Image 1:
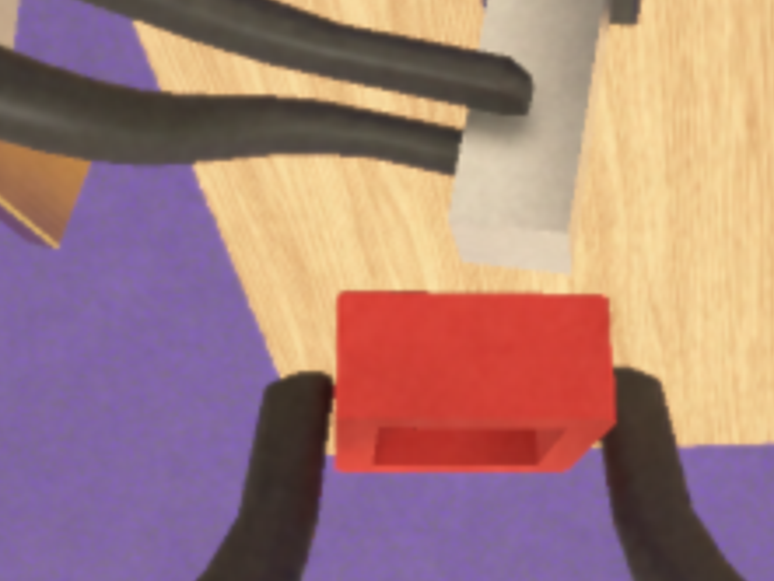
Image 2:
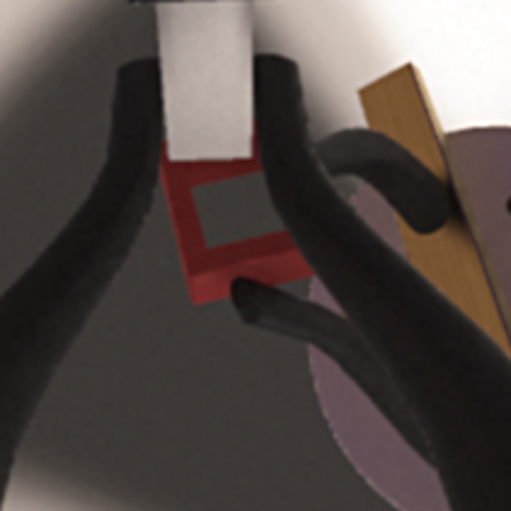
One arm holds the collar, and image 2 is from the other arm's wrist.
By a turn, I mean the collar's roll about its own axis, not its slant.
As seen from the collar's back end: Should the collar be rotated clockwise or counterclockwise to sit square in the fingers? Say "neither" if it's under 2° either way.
counterclockwise

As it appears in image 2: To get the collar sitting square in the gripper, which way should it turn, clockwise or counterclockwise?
clockwise

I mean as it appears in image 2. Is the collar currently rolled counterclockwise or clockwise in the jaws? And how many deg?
counterclockwise, 6°
